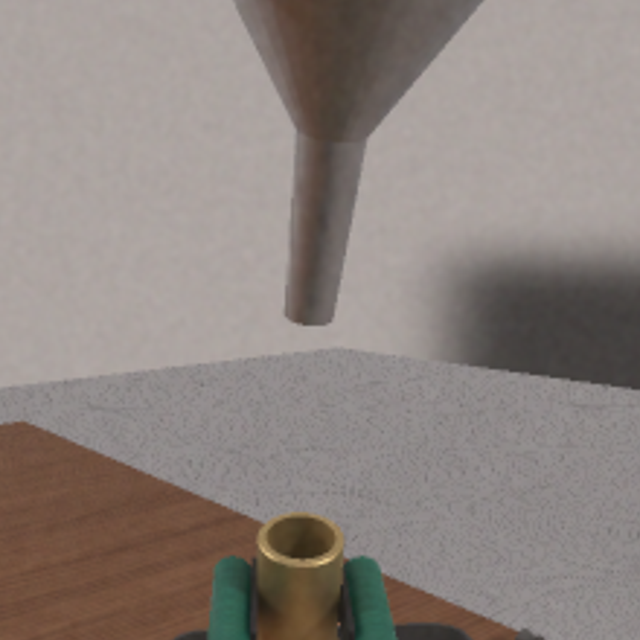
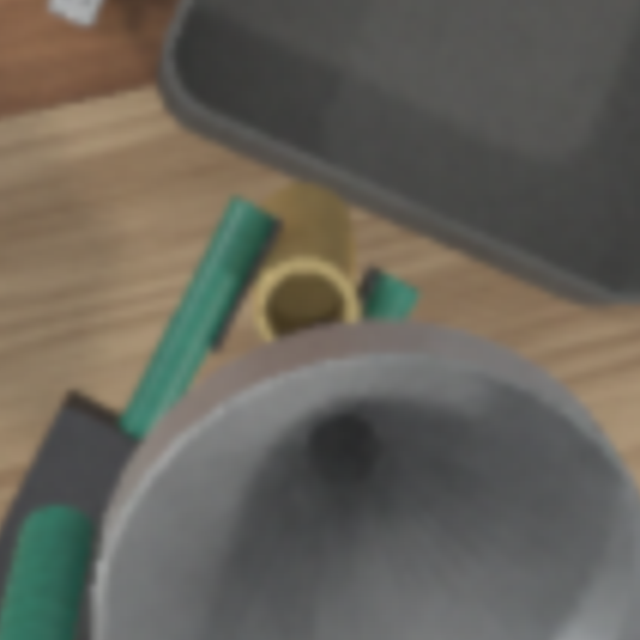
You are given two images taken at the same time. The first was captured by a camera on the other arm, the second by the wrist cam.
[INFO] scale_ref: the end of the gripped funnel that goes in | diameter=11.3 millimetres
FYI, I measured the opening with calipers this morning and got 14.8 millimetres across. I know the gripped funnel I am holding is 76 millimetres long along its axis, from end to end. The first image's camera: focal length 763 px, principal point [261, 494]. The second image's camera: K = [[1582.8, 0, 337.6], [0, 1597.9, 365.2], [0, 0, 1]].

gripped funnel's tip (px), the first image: [308, 315]
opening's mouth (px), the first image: [300, 536]
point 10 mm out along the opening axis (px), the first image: [302, 498]
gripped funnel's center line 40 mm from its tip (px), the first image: [340, 66]
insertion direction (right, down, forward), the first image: [0.00, 0.82, 0.58]
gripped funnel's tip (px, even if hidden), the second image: [325, 366]
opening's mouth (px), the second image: [305, 311]
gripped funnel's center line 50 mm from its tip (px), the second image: [358, 516]
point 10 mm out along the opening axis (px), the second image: [306, 326]
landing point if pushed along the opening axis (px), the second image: [319, 288]
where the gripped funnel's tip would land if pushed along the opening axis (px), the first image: [301, 523]
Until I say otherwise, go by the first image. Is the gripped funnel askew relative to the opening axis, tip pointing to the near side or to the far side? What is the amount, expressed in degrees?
far side, 1 degree
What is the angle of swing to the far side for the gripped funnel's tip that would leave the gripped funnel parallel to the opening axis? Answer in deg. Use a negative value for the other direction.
-1
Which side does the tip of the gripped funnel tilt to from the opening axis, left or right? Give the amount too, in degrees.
left, 5 degrees
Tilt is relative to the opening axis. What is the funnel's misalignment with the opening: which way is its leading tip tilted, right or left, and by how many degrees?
Left, 5 degrees
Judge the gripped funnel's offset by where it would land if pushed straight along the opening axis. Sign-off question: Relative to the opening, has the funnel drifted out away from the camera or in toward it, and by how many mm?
Out away from the camera, 4.8 mm
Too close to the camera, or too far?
Too far.
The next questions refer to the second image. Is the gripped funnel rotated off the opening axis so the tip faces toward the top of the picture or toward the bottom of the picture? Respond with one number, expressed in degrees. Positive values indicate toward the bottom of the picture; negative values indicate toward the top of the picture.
-4
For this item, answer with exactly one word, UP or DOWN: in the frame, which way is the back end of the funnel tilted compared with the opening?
DOWN
